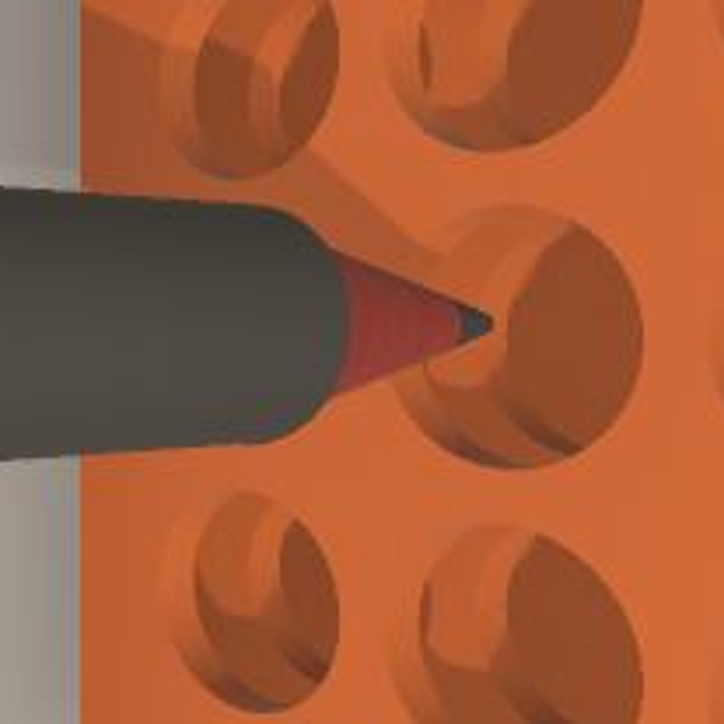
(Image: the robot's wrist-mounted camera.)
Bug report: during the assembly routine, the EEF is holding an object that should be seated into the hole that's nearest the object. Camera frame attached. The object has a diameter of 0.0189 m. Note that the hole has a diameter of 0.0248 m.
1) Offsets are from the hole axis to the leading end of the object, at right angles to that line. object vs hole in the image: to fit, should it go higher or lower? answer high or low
low

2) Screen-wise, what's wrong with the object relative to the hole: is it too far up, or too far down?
It's too far up on the screen.
